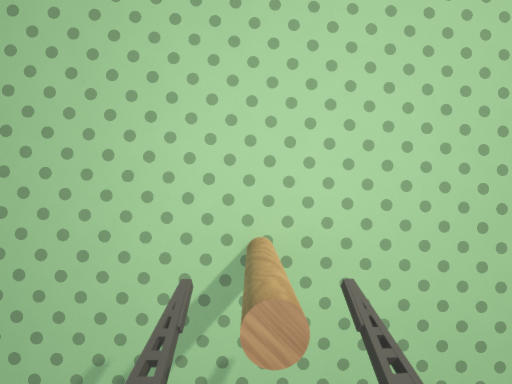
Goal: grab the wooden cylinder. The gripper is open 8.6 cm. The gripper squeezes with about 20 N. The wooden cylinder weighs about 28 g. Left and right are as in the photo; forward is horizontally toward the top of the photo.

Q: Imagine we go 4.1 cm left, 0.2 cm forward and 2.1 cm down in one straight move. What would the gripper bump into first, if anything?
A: The wooden cylinder
